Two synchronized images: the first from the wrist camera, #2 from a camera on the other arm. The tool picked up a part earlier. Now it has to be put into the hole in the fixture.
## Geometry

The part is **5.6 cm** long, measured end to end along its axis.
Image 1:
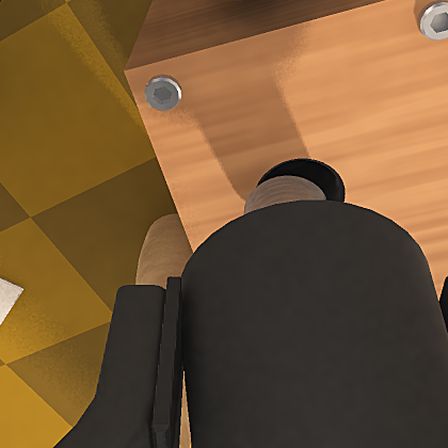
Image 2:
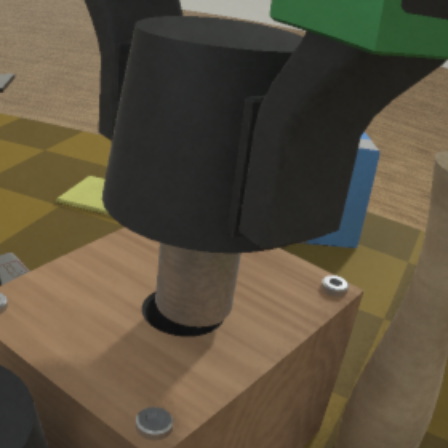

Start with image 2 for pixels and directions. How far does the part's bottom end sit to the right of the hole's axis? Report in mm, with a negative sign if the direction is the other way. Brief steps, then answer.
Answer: Leading end at [193, 304], hole at [183, 310]
Gap along the axis ≈ 3.6 mm
Pushed straight in, it lands at [191, 318]
Its miss has a component of 9.3 px to the right
Scale that way ≈ 4.69 px/mm
Offset = 9.3 / 4.69 = 2.0 mm
Answer: 2.0
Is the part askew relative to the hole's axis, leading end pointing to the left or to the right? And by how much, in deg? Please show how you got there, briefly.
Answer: Leading end at [193, 304]
50 mm back along its center line: [222, 65]
If it were straight, that would be at [216, 65]
The difference has a component of 5.5 px to the right
At about 5.96 px/mm, that's 5.5 / 5.96 = 0.9 mm
Its tail end leans asin(0.9 / 50) = 1° that way, so its leading end points to the left
Answer: 1° left
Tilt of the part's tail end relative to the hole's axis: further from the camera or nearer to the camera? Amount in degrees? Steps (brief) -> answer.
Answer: If it were straight, the part would be seen about 54° from end-on
It's seen about 55° from end-on
Its tail end leans 55 - 54 = 1° further from the camera, so its leading end points nearer to the camera
Answer: 1° further
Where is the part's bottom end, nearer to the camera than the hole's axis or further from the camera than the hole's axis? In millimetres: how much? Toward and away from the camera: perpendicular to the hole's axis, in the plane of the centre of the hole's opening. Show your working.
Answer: Image 2: leading end at [193, 304], hole at [183, 310]
Image 1: leading end at [285, 208], hole at [299, 197]
Let g be the gap along the axis, d the offset away from image 2's camera, and s the offset to the right in image 2
s ≈ 2.0 mm
In image 2 it looks 1.4 mm out along the axis: 0.81 g + 0.59 d - 0.01 s = 1.4
In image 1 it looks -3.1 mm across the axis (right is positive): 0.61 d - 0.79 s = -3.1
Solving: g = 3.6 mm, d = -2.5 mm
Answer: 2.5 mm nearer
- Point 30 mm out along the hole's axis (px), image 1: [327, 311]
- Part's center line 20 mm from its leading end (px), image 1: [299, 283]
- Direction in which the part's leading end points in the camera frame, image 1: [0.00, -0.49, 0.87]
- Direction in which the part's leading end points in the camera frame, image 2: [-0.06, 0.76, 0.64]
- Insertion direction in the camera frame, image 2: [-0.04, 0.76, 0.65]
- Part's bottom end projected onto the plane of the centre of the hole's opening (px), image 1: [283, 197]
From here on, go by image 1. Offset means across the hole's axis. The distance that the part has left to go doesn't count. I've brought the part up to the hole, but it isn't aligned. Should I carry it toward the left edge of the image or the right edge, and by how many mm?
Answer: The right edge, 3.1 mm
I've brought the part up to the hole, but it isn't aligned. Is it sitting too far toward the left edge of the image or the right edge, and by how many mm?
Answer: The left edge, 3.1 mm
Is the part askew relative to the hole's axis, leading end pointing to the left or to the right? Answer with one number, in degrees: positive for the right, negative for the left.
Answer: 0
